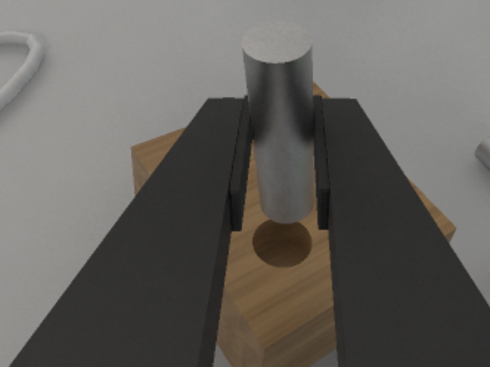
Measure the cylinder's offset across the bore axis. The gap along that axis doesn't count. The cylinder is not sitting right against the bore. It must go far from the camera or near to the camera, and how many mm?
Far from the camera, by 3 mm.
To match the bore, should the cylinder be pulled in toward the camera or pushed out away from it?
Pushed out
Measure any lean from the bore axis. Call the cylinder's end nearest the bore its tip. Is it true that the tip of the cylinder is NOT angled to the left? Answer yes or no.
yes
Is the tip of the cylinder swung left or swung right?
It's swung right.
